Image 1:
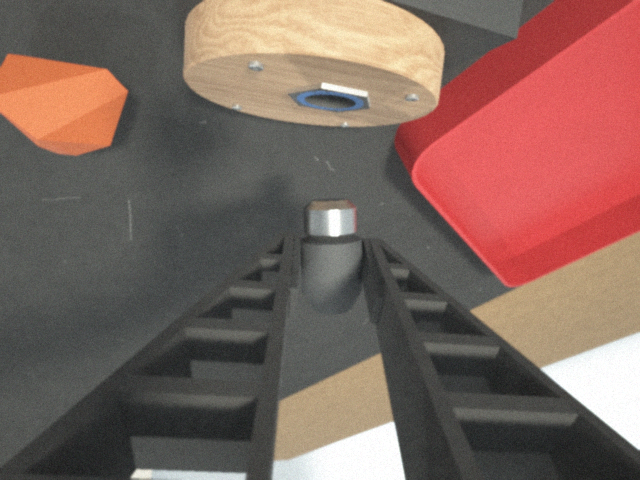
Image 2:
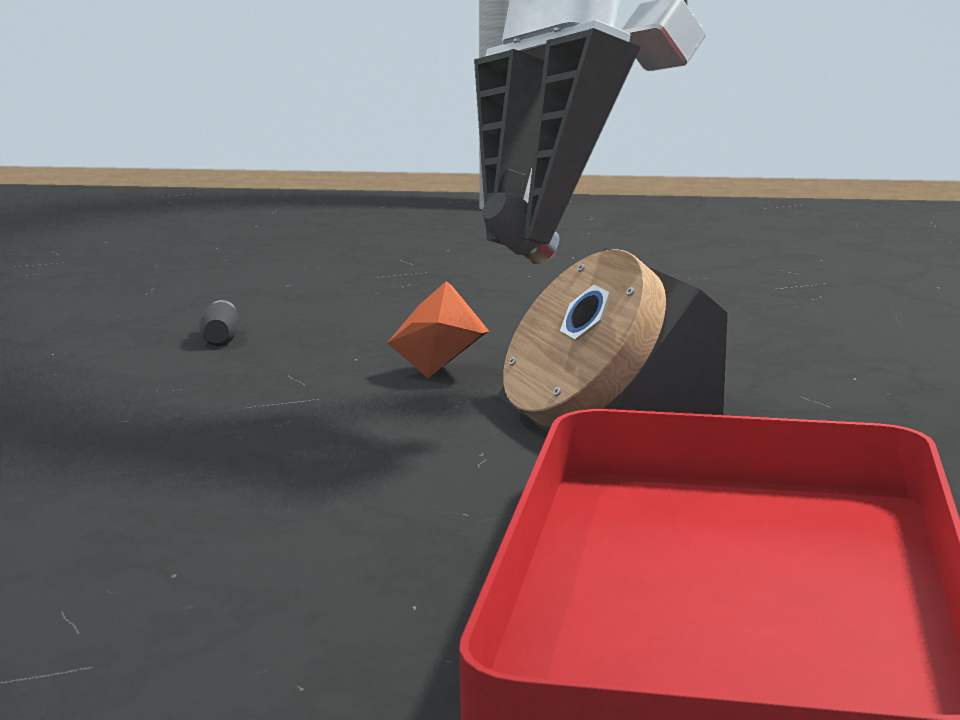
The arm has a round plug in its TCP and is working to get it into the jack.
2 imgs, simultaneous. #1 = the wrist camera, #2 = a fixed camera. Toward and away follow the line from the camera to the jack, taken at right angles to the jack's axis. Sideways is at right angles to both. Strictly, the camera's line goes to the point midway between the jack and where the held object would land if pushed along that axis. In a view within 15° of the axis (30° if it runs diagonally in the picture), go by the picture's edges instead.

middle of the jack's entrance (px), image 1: (330, 101)
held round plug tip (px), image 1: (329, 199)
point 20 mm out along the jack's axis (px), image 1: (325, 156)
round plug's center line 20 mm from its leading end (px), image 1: (330, 255)
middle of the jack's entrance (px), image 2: (584, 311)
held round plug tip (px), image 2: (547, 250)
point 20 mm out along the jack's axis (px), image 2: (556, 289)
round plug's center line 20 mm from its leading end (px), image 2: (521, 228)
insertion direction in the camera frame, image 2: [0.71, 0.52, 0.47]
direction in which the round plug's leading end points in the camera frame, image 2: [0.66, 0.48, 0.58]
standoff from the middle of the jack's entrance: 36 mm
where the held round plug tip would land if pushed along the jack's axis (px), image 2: (597, 291)
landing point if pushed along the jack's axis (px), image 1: (339, 93)
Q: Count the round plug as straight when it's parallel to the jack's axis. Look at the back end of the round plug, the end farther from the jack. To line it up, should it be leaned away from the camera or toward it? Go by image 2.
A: Away
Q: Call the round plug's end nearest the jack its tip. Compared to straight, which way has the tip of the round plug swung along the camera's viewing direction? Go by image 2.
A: Away from the camera
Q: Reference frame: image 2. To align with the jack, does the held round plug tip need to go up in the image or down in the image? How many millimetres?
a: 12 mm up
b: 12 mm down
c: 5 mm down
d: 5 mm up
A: b
